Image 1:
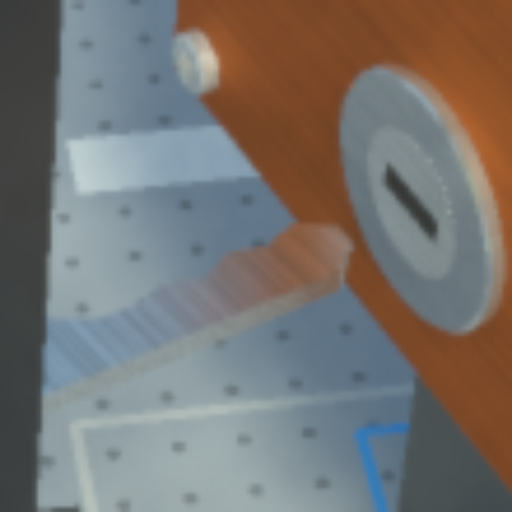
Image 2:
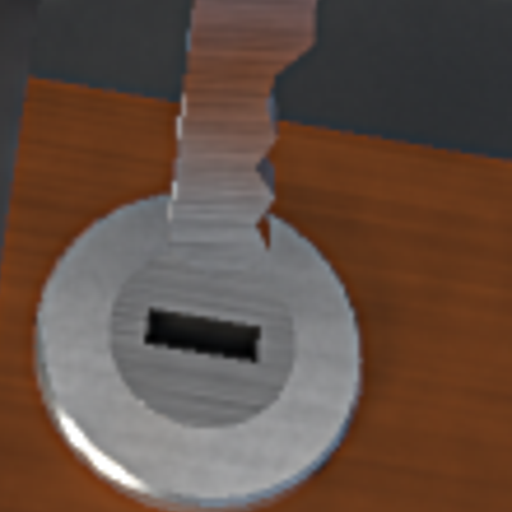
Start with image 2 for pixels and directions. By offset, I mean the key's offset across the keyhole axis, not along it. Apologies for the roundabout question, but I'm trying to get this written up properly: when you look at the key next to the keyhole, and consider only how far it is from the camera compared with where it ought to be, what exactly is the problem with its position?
It's too far from the camera
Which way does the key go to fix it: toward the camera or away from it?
Toward the camera, 2 mm.
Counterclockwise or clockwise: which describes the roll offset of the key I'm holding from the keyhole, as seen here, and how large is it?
Counterclockwise, 5°.
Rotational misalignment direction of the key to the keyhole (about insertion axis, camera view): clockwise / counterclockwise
counterclockwise
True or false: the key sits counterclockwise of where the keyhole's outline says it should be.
True.
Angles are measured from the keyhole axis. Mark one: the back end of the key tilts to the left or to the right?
left
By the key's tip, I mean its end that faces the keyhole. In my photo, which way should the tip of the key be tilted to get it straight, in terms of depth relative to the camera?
Toward the camera
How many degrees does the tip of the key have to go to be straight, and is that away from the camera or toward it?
5°, toward the camera
